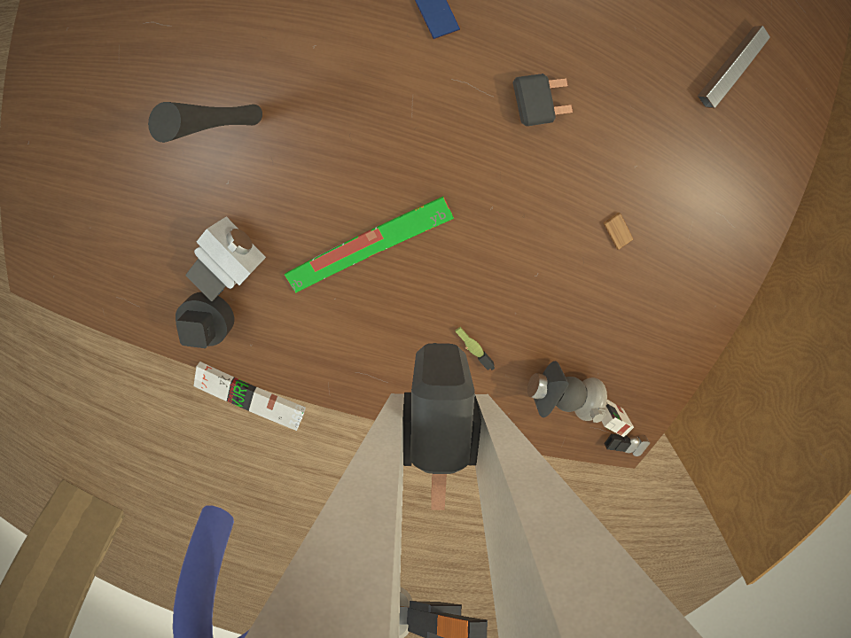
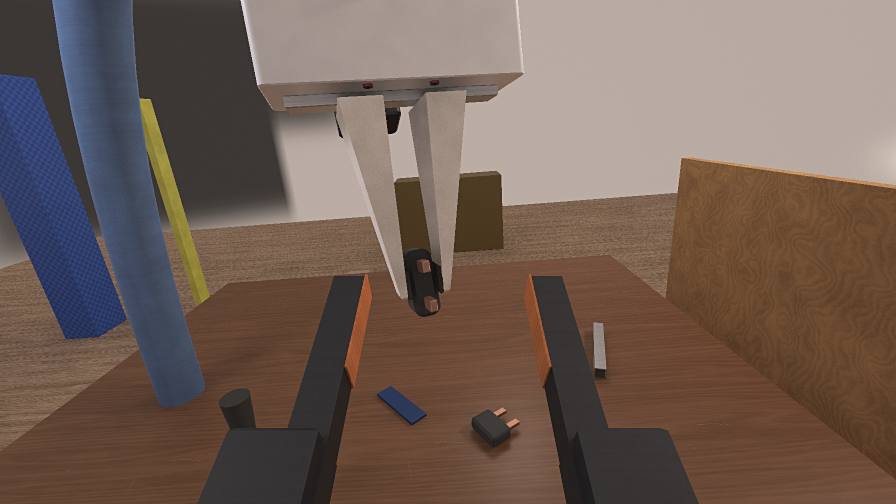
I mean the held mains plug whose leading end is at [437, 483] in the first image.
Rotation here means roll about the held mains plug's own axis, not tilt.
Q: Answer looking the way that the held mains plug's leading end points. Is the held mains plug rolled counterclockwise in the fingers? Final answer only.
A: no

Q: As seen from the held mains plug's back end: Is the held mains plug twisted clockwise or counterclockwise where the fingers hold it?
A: clockwise
